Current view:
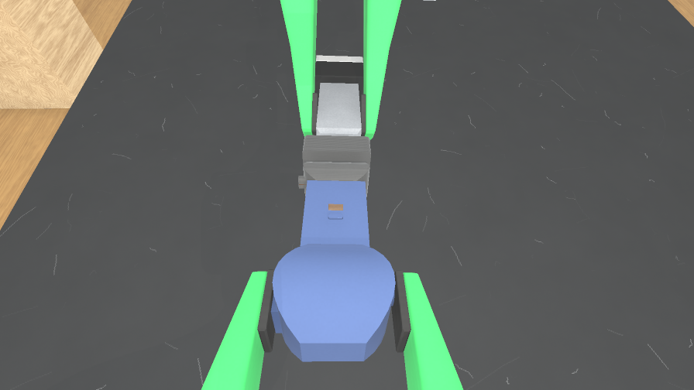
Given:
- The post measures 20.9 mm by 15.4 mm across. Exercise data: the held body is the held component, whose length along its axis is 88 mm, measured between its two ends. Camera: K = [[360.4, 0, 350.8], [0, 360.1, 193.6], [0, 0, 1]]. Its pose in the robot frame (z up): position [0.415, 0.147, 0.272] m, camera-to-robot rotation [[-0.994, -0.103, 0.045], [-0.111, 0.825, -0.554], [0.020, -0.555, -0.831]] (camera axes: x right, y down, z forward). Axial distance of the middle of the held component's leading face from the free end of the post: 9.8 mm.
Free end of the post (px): (338, 144)
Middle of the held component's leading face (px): (336, 156)
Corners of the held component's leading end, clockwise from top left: (304, 134), (369, 136), (366, 175), (306, 174)
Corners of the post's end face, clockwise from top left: (320, 133), (357, 134), (356, 154), (320, 153)
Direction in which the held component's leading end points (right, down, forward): [-0.02, -0.69, 0.72]
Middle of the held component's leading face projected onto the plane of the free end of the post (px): (337, 143)
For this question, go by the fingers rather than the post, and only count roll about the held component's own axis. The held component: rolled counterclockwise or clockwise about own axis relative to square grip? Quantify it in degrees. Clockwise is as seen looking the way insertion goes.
0 degrees
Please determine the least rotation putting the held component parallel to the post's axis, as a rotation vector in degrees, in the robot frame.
[0, 0, 0]
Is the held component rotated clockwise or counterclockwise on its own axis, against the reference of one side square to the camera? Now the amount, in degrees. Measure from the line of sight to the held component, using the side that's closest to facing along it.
0 degrees
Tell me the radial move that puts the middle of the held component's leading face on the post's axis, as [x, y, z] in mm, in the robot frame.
[-0.7, 0.0, -0.3]
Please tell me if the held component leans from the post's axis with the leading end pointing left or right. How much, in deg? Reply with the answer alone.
0 degrees
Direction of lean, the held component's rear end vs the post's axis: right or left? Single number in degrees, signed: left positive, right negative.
0
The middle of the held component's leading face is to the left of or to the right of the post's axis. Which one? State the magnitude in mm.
Left, 1 mm
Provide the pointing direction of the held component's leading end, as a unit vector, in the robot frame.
[0.12, -0.97, -0.22]
